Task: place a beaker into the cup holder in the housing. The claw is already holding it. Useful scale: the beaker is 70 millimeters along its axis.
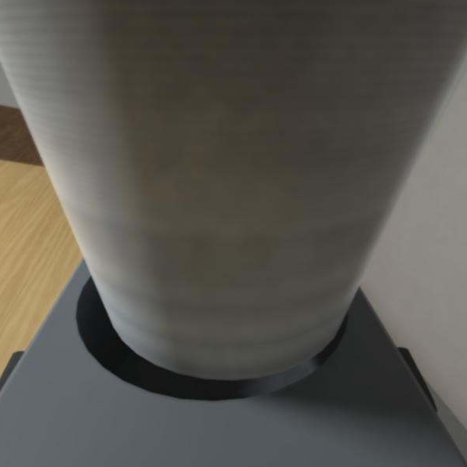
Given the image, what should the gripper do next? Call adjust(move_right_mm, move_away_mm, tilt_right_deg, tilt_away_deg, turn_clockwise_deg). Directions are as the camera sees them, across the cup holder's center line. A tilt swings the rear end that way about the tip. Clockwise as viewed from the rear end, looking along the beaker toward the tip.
adjust(-2.2, 1.1, 0, 0, 0)
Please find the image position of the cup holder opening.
(213, 286)
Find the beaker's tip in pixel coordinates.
(226, 285)
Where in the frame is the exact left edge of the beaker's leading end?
(113, 285)
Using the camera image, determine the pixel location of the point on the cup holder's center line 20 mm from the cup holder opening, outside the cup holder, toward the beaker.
(213, 175)
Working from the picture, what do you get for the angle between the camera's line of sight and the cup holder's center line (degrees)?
53 degrees
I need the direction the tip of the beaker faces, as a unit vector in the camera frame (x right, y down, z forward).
[-0.01, 0.84, 0.55]
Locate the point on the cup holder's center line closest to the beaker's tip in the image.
(213, 281)
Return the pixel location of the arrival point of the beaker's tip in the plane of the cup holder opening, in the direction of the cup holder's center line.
(225, 290)
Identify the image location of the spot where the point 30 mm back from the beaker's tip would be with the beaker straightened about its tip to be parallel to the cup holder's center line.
(230, 90)
